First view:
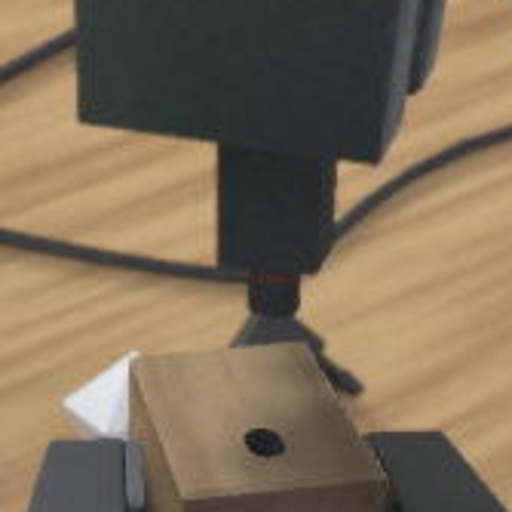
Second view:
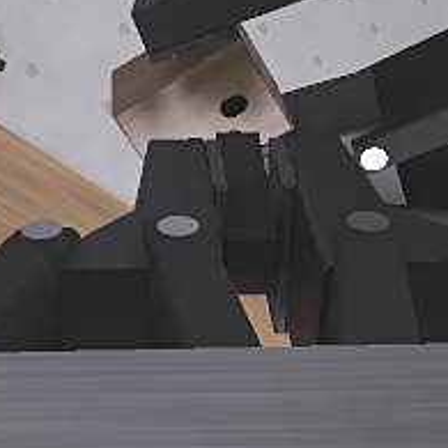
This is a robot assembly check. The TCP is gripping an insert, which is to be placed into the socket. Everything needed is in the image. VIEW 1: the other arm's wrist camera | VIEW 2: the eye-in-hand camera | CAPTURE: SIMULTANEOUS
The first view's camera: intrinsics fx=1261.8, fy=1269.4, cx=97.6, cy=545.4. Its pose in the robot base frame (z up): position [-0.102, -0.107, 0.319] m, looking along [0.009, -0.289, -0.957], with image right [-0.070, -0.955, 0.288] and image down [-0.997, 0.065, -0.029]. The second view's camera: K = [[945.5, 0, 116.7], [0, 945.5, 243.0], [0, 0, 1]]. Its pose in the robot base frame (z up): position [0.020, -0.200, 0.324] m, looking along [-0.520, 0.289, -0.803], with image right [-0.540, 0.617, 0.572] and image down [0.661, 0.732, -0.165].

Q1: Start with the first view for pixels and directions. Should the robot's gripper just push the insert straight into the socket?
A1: No. Swing the insert's rear end 3.0° to the right and 3.4° nearer to the camera, pivoting on its tip. Roll it 59.5° clockwise, as seen from its rear end. Move the insert 1.4 mm nearer to the camera. Then slide it straight in.
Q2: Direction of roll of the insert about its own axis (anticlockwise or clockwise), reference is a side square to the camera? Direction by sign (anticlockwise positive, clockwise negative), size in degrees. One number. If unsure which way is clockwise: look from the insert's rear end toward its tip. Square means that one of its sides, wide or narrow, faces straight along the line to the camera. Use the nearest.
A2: -13.4
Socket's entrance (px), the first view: (264, 442)
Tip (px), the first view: (273, 308)
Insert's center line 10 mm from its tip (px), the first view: (276, 199)
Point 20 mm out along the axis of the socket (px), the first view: (282, 245)
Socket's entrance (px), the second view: (233, 106)
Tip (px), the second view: (234, 142)
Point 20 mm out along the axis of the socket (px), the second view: (248, 156)
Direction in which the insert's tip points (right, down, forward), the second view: [0.04, -0.57, 0.82]
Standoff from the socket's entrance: 13.3 mm
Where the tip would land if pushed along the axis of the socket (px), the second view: (226, 110)
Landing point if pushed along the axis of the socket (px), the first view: (261, 434)
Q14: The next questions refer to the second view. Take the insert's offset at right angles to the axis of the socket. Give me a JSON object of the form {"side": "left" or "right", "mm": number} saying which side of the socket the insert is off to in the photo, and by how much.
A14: {"side": "left", "mm": 1.4}
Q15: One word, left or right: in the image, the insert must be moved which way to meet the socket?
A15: right
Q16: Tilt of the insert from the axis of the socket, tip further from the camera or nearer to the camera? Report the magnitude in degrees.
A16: Nearer, 2.8°
